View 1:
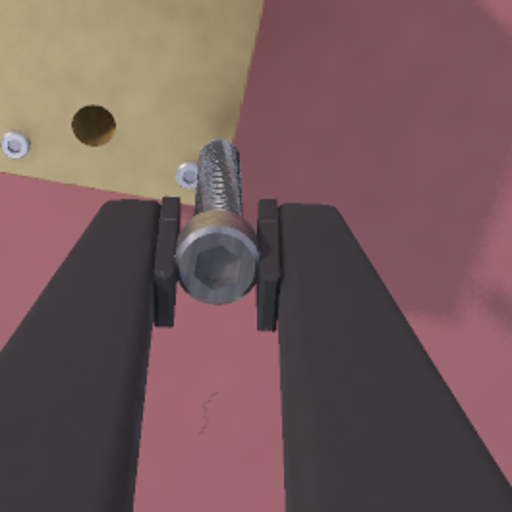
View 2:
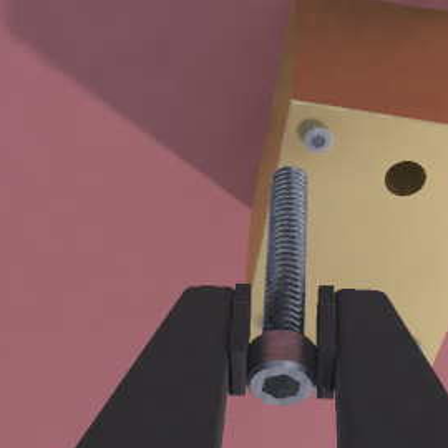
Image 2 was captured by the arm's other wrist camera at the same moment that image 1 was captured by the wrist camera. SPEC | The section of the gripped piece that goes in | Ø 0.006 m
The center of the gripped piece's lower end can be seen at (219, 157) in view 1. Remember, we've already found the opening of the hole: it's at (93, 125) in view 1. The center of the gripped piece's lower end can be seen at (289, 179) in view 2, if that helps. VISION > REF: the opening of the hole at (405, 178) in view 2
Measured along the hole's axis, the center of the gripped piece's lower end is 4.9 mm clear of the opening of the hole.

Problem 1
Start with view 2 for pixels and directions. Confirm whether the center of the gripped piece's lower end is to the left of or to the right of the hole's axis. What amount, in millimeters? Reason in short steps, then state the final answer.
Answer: Leading end at (289, 179), hole at (405, 178)
Gap along the axis ≈ 4.9 mm
Pushed straight in, it lands at (290, 163)
Its miss has a component of 114.3 px to the left
Scale that way ≈ 6.2 px/mm
Offset = 114.3 / 6.2 = 18.4 mm
=> left, 18.4 mm

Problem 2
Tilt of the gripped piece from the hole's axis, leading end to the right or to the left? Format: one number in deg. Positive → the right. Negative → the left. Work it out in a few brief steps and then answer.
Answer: Leading end at (289, 179)
30 mm back along its center line: (283, 315)
If it were straight, that would be at (285, 297)
The difference has a component of 3.6 px to the left
At about 7.29 px/mm, that's 3.6 / 7.29 = 0.5 mm
Its tail end leans asin(0.5 / 30) = 1° that way, so its leading end points to the right
=> 1

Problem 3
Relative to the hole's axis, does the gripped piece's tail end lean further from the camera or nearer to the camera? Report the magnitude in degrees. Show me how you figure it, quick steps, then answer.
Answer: If it were straight, the gripped piece would be seen about 32° from end-on
It's seen about 38° from end-on
Its tail end leans 38 - 32 = 6° further from the camera, so its leading end points nearer to the camera
=> further, 6°

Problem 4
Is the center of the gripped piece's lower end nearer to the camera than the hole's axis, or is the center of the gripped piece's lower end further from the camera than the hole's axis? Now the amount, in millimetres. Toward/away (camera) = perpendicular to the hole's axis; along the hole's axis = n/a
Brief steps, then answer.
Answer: View 2: leading end at (289, 179), hole at (405, 178)
View 1: leading end at (219, 157), hole at (93, 125)
Let g be the gap along the axis, d the offset away from view 2's camera, and s the offset to the right in view 2
s ≈ -18.4 mm
In view 2 it looks -3.2 mm out along the axis: 0.53 g + 0.84 d + 0.1 s = -3.2
In view 1 it looks -1.3 mm out along the axis: 0.38 g - 0.84 d + 0.39 s = -1.3
Solving: g = 5.0 mm, d = -4.8 mm
=> nearer, 4.8 mm
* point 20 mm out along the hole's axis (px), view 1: (76, 180)
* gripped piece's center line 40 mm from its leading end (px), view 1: (217, 259)
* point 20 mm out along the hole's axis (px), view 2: (415, 251)
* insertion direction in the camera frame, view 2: [0.11, -0.68, 0.72]
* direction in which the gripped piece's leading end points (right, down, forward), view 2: [0.10, -0.77, 0.64]
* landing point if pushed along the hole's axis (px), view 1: (219, 144)

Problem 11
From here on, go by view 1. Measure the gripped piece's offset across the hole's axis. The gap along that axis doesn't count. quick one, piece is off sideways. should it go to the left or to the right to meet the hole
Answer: to the left

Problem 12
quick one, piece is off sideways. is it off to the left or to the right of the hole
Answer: to the right
